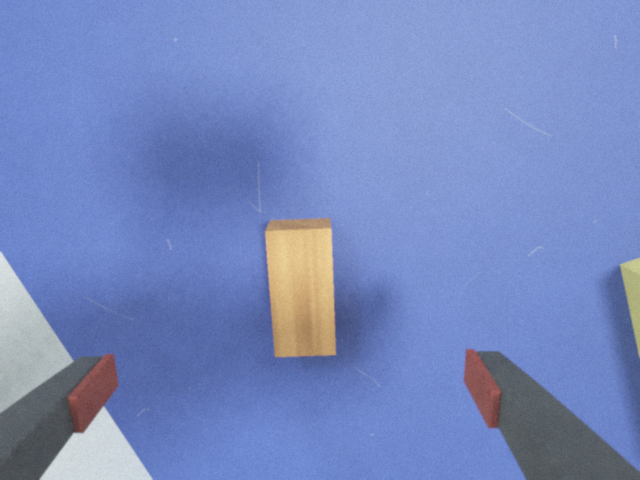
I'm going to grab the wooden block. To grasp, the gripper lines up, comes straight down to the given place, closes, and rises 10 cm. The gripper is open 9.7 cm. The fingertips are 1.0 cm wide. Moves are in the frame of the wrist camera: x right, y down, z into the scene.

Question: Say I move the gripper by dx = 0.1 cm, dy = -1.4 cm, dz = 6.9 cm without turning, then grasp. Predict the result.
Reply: It's held firmly, and lifts cleanly.

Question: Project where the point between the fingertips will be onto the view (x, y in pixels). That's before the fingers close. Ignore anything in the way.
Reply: (301, 291)

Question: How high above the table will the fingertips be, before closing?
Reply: 0.9 cm
